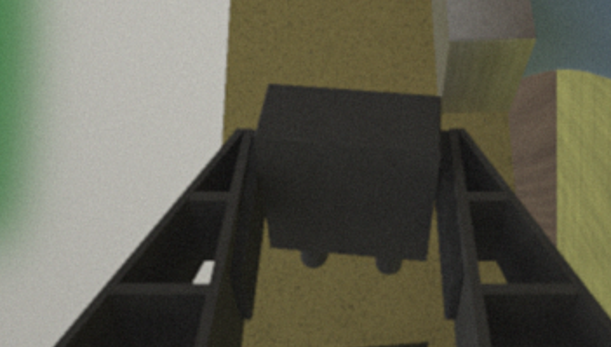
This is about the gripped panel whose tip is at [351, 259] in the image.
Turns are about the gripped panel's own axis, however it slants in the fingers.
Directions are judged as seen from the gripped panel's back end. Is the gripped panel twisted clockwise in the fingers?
Yes
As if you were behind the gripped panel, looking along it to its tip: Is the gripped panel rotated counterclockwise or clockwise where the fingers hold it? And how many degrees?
Clockwise, 5°
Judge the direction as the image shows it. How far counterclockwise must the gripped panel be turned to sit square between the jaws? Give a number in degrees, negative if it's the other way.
5
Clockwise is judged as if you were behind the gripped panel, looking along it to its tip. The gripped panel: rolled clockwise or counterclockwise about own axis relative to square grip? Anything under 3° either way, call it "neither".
Clockwise
